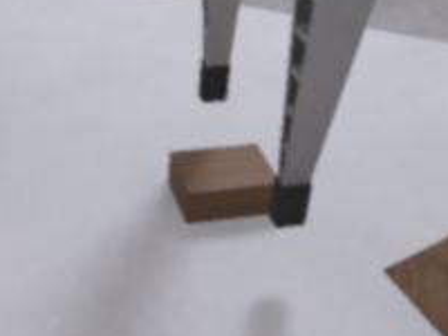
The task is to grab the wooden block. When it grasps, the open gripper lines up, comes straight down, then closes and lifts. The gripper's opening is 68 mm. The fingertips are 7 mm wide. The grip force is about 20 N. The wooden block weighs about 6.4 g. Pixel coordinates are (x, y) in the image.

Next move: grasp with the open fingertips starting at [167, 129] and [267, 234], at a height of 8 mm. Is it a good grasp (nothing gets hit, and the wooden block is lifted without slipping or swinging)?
Yes.
